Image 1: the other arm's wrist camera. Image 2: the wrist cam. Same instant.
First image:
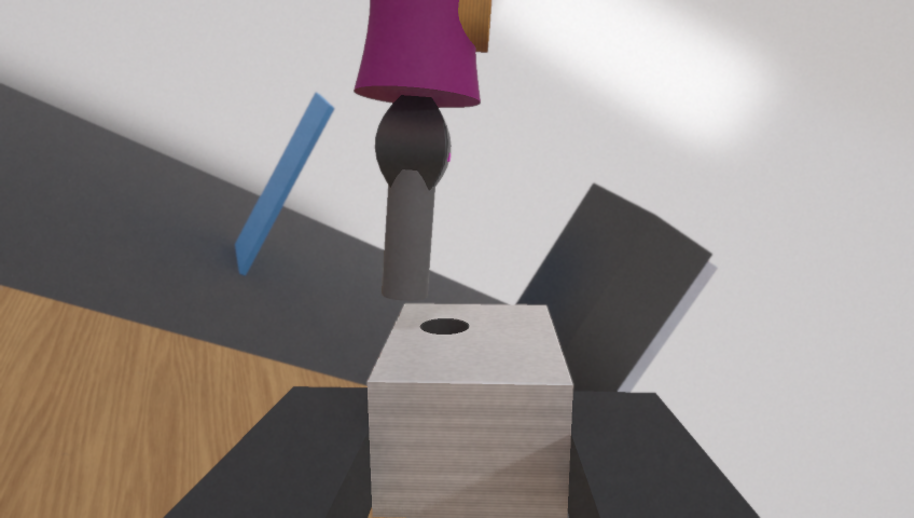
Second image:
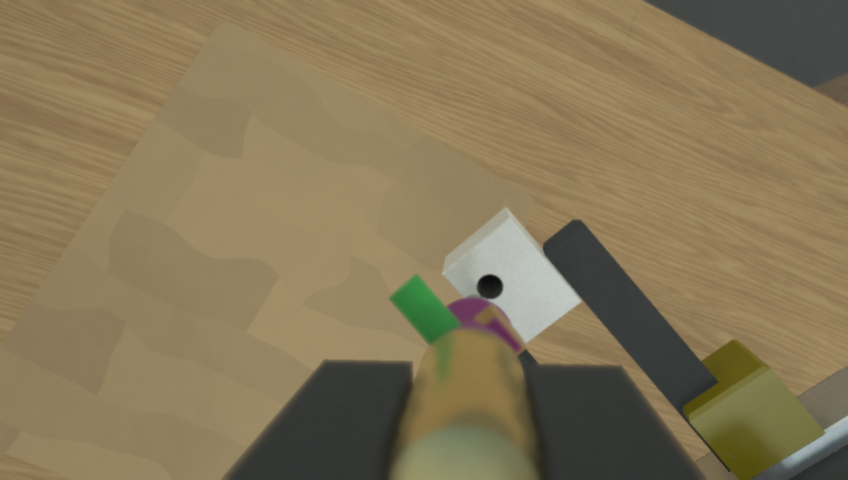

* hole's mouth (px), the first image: (444, 326)
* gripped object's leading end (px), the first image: (404, 296)
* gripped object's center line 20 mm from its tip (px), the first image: (414, 139)
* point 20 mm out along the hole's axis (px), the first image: (443, 172)
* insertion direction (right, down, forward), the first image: [0.00, 0.98, 0.22]
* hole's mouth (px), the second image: (489, 286)
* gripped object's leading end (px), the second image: (474, 306)
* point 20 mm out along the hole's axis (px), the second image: (492, 318)
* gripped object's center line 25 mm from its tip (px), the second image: (472, 338)
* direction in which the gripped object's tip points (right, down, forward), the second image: [0.09, -0.11, 0.99]
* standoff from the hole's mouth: 4 mm
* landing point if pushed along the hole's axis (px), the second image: (474, 300)
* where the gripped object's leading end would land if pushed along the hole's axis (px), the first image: (405, 326)
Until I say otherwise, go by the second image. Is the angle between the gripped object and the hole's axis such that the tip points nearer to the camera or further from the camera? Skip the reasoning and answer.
further
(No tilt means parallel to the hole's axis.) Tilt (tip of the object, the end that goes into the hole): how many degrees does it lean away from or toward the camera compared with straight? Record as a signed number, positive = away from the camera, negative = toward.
7.0°
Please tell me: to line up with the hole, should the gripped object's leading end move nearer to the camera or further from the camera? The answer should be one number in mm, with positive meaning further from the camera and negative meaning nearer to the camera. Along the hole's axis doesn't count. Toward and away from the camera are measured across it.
-3
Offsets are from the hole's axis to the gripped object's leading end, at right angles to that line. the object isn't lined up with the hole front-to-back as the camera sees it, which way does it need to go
forward, toward the camera
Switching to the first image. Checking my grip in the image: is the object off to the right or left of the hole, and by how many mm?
Left, 5 mm
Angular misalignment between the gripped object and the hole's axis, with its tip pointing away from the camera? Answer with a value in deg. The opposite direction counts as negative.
-5.1
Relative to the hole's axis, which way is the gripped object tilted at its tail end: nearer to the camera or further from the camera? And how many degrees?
5.1° further
